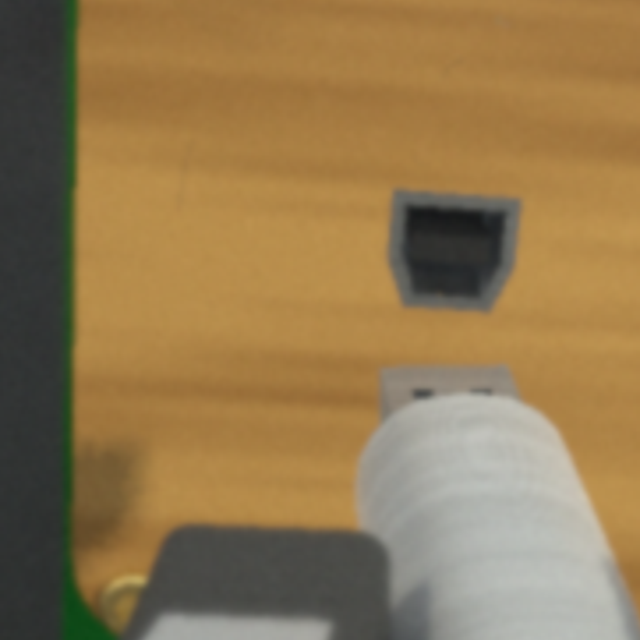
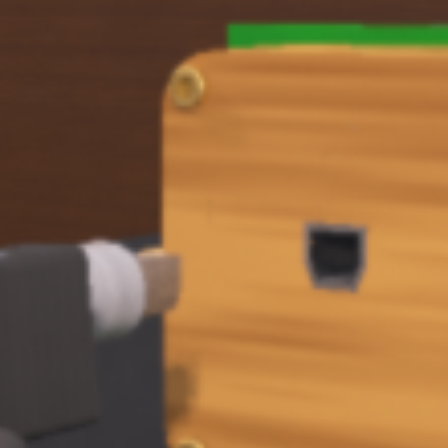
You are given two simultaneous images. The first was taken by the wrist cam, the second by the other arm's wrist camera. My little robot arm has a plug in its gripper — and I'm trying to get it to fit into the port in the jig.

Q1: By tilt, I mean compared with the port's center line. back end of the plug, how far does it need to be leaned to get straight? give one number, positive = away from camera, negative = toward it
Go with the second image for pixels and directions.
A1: +2°

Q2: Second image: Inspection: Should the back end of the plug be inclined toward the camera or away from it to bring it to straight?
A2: The back end should be inclined 2° away from the camera.

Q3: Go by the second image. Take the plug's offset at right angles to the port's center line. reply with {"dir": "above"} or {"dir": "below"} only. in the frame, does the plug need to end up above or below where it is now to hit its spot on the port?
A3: {"dir": "below"}

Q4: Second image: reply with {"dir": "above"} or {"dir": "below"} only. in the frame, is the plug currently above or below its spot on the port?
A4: {"dir": "above"}

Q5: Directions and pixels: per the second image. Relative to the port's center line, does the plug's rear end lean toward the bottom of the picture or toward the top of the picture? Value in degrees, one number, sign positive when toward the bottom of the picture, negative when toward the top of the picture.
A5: -2

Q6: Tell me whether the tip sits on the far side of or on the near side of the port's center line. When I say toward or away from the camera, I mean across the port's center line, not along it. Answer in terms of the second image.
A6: Far side

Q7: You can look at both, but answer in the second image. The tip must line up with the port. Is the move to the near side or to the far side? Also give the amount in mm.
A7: Near side, 3 mm
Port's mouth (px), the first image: (452, 252)
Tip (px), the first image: (442, 419)
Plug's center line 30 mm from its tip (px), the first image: (500, 619)
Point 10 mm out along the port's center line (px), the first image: (461, 291)
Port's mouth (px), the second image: (335, 257)
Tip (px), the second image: (156, 281)
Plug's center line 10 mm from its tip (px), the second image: (114, 288)
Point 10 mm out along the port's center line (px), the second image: (301, 266)
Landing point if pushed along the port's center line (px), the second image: (312, 243)
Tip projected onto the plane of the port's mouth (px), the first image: (406, 227)

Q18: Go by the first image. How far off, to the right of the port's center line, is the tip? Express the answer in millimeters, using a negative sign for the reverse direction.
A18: -3
